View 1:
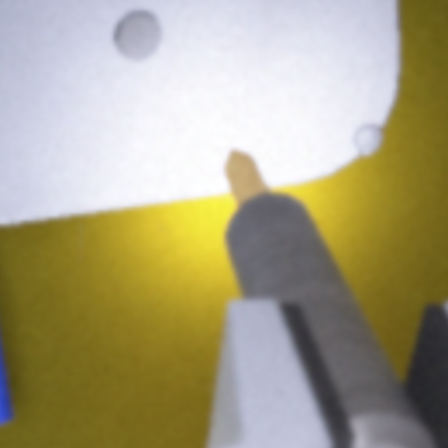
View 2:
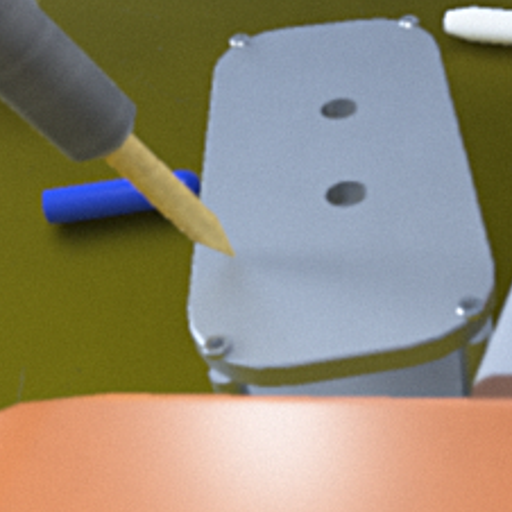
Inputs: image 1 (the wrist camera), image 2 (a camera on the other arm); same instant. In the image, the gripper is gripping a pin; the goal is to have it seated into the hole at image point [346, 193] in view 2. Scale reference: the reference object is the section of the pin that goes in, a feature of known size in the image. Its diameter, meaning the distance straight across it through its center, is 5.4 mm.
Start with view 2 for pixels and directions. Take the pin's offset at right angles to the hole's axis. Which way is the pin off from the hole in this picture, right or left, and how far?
Left, 21.5 mm
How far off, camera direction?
10.8 mm too close to the camera.
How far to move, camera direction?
10.8 mm away from the camera.
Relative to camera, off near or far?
Near
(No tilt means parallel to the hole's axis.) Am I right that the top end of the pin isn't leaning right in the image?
Yes
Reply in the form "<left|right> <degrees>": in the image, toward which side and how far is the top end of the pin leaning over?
left 23
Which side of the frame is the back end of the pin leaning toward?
Left
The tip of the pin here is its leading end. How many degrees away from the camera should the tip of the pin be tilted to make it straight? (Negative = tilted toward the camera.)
-4°
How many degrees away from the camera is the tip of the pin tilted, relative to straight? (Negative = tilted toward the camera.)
4°
